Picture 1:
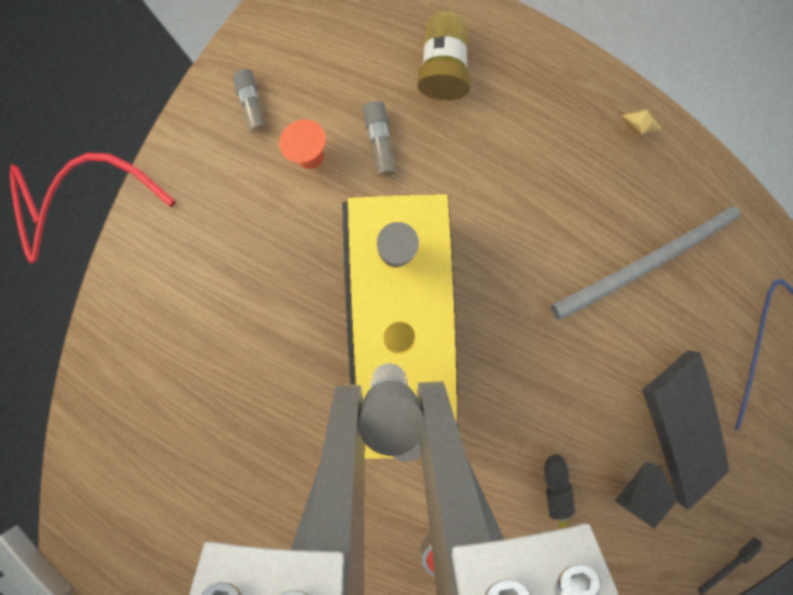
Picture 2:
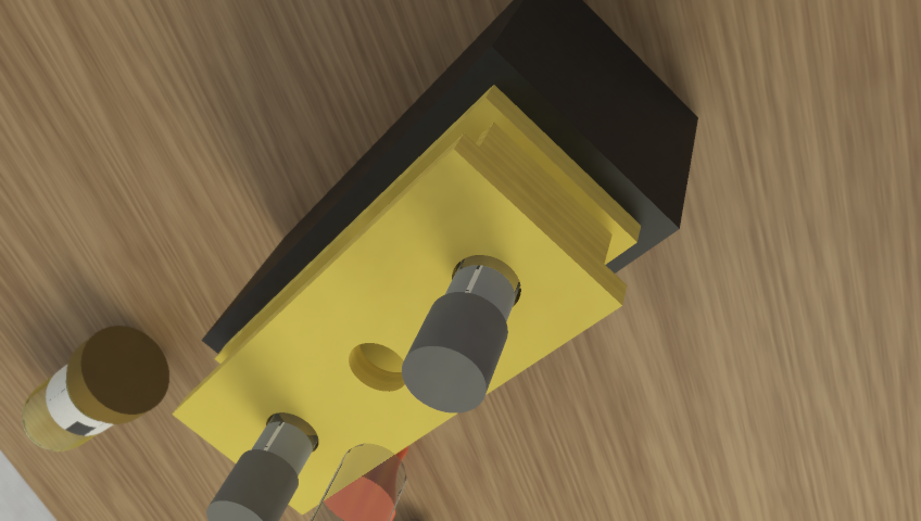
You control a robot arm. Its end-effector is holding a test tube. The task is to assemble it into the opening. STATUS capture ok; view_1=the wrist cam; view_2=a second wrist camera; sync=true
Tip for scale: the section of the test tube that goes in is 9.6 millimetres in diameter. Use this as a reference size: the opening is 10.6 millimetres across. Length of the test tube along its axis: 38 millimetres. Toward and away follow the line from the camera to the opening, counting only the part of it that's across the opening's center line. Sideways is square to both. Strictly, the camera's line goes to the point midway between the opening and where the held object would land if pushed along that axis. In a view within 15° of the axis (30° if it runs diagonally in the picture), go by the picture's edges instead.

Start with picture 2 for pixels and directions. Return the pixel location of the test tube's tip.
(377, 465)

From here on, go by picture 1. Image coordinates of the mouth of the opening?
(399, 337)

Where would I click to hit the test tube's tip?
(389, 380)

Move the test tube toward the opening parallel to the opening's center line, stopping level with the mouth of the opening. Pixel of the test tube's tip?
(388, 365)

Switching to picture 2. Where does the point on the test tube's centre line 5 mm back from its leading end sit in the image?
(364, 492)

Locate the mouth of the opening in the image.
(378, 367)

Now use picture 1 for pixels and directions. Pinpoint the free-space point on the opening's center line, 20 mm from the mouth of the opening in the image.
(402, 345)

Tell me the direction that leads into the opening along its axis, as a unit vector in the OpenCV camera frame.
[-0.03, 0.00, 1.00]

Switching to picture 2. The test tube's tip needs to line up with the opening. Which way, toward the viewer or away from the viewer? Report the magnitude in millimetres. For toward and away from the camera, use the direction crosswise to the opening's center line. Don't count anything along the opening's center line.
away, 7.0 mm

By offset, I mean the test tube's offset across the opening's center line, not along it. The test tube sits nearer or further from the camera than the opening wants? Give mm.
Nearer, 7.0 mm.

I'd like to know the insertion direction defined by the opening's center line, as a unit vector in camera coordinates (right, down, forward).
[0.28, -0.56, 0.78]

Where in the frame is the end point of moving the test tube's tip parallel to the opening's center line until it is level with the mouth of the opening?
(427, 359)

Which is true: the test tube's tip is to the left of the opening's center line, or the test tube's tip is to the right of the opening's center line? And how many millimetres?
right, 6.6 mm

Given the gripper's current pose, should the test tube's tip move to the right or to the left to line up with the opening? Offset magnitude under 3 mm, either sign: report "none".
left

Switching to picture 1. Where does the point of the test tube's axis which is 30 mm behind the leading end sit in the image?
(390, 413)

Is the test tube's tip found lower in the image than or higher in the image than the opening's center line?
lower

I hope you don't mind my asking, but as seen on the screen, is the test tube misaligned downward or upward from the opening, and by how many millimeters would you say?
Downward, 8.9 mm
